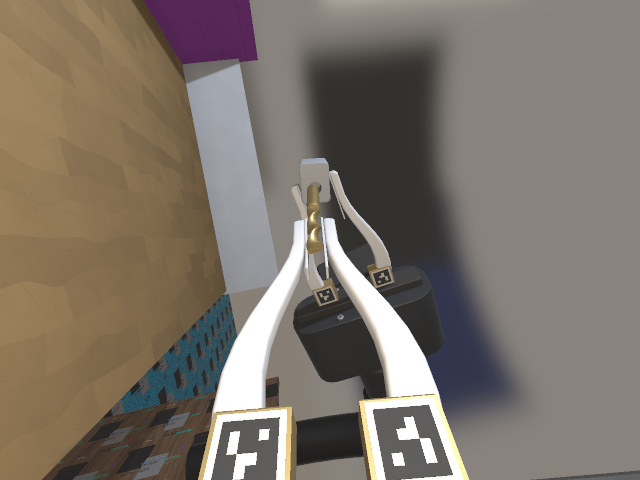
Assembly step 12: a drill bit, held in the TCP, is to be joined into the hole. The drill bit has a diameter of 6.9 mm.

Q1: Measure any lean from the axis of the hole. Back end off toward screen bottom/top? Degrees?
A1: Toward screen bottom, 7.3°

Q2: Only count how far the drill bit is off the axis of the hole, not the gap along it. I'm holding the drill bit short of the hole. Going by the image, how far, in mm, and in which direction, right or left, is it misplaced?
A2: 1.7 mm, left

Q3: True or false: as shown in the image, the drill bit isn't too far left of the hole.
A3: False

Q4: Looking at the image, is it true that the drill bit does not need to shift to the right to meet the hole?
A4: No
